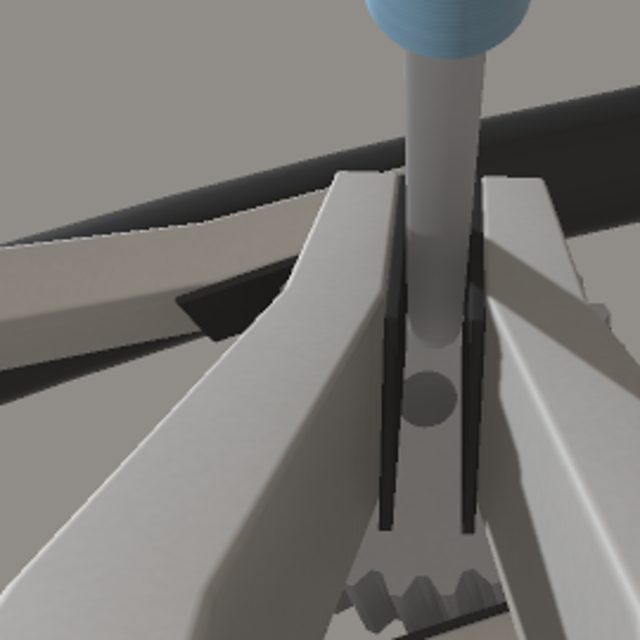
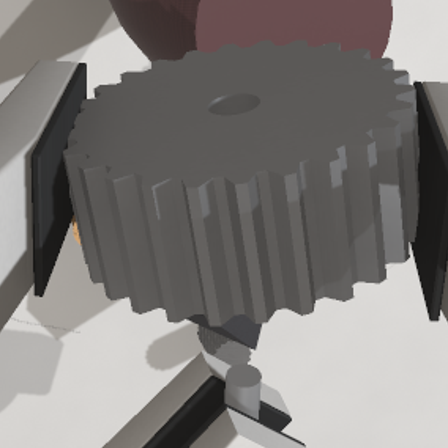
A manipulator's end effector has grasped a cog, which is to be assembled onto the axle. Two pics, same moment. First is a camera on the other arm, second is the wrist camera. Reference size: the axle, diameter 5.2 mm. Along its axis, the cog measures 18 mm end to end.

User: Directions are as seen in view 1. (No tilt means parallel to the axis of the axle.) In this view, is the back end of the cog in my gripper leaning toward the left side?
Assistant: No
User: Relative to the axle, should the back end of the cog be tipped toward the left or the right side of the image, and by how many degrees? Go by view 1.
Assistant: Toward the left side, 8 degrees
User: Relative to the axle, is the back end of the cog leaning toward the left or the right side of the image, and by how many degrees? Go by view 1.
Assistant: Toward the right side, 8 degrees
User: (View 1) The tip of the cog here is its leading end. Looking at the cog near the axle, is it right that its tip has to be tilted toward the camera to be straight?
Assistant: Yes
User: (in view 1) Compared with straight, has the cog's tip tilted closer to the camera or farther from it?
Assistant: Farther from the camera.
